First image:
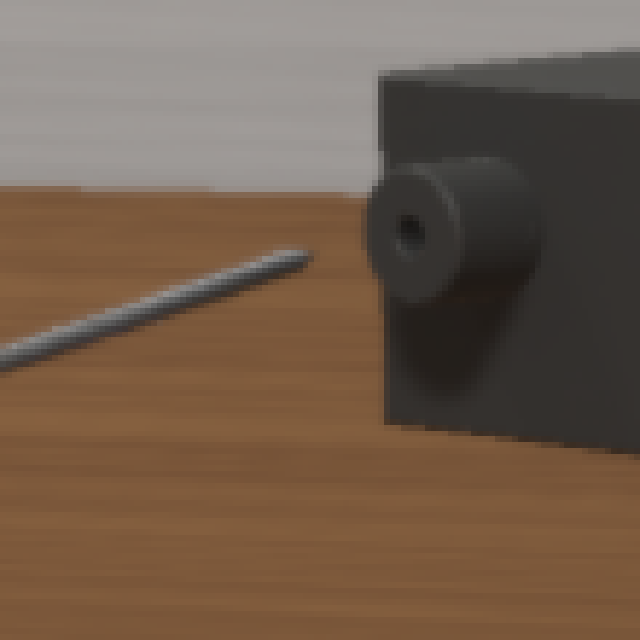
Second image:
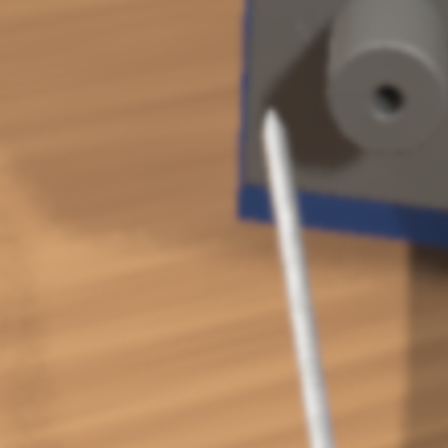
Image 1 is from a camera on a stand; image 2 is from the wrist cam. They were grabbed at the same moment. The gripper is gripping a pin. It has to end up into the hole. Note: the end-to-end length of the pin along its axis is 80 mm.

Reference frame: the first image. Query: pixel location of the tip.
x=314, y=254
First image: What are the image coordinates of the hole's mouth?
x=408, y=236
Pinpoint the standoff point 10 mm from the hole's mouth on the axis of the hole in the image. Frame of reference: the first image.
x=313, y=246
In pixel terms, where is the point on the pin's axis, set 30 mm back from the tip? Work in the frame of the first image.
x=79, y=335
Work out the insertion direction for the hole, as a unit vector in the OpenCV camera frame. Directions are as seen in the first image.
[0.79, -0.01, 0.62]
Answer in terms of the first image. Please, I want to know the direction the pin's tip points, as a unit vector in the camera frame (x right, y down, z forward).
[0.66, -0.11, 0.74]
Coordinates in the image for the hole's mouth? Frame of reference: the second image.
x=387, y=102
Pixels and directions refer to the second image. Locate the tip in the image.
x=270, y=110
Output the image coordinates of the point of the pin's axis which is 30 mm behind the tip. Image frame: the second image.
x=310, y=367
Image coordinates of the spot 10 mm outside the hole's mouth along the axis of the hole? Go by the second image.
x=384, y=170
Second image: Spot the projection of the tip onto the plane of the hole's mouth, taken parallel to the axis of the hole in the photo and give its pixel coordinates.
x=270, y=109
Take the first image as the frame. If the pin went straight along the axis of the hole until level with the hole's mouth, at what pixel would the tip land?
x=316, y=254
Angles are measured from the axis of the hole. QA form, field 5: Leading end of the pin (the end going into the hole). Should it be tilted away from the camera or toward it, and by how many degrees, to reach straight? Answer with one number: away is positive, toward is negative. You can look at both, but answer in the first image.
-9°
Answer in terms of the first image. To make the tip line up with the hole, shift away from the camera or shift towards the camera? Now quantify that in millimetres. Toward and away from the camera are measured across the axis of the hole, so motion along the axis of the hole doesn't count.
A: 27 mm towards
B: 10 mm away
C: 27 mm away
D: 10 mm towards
D
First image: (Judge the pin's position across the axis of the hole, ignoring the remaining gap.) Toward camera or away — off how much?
10 mm away from the camera.
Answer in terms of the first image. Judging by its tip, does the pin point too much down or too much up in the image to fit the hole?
up
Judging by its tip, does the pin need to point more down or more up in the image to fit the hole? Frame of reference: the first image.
down
